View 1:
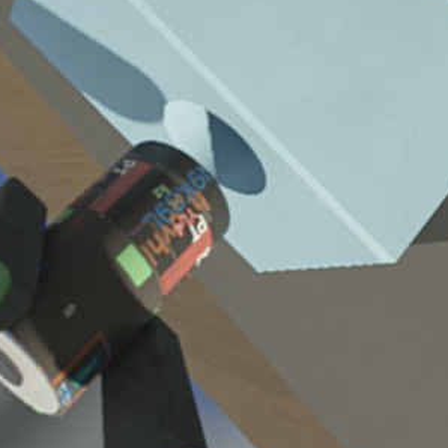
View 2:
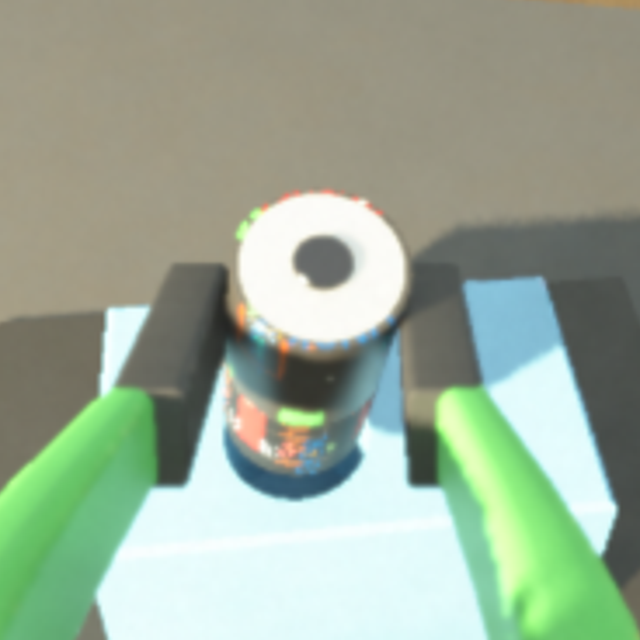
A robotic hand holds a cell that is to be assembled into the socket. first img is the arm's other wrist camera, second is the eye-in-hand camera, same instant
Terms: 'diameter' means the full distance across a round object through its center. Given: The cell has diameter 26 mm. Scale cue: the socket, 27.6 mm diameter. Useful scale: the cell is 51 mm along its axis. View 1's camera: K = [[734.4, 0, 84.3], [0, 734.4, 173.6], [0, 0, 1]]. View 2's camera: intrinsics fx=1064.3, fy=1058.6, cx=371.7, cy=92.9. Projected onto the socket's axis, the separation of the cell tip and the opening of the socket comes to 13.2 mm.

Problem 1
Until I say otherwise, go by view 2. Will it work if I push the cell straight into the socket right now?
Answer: Not yet. Swing the cell's rear end 4.8° left and 11.7° away from the camera, pivoting on its leading end. Move the cell 2.4 mm away from the camera. Then push it straight in.
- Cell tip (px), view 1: [178, 190]
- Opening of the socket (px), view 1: [213, 149]
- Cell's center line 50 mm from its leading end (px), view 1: [6, 363]
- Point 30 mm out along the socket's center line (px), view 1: [121, 249]
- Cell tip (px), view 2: [296, 402]
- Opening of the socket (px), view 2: [296, 432]
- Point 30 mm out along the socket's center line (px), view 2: [294, 333]
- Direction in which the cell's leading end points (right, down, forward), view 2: [-0.13, 0.62, 0.77]
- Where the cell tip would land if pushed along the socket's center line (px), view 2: [297, 443]
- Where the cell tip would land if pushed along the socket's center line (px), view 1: [217, 147]
